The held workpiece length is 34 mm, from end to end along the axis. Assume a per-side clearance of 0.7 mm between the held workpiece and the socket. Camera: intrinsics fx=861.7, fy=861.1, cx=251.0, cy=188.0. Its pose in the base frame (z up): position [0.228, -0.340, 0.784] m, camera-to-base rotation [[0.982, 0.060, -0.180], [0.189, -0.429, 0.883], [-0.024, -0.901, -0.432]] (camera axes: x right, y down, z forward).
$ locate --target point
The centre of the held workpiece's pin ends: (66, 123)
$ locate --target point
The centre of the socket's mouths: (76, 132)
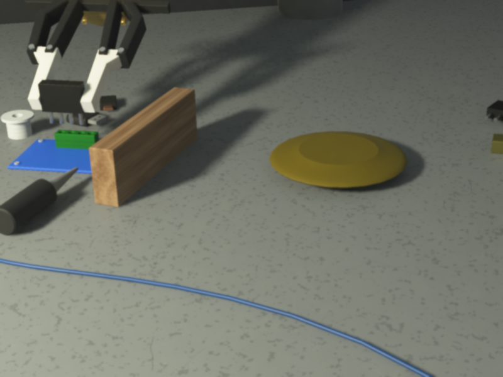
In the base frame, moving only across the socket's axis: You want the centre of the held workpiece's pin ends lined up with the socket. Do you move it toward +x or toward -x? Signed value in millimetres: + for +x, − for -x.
2.9
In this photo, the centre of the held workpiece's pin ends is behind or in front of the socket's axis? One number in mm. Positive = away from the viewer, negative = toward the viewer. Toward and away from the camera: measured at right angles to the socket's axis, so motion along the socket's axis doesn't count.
-6.5
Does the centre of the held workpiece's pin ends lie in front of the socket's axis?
yes
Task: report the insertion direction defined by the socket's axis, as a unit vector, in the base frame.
[0.00, 0.00, -1.00]
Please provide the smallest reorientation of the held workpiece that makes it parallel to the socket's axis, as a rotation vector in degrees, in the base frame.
[-5, -1, 0]
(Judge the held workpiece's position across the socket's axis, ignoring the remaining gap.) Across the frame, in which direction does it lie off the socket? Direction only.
left
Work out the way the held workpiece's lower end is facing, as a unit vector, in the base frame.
[-0.01, 0.09, -1.00]
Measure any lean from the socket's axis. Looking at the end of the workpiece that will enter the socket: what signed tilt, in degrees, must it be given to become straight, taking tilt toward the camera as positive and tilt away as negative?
5°
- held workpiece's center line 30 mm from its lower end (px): (61, 87)
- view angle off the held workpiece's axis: 64°
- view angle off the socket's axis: 69°
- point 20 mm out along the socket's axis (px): (73, 108)
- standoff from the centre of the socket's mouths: 10.8 mm
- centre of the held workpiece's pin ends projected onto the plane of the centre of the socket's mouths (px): (68, 136)
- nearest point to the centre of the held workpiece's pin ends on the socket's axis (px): (74, 119)
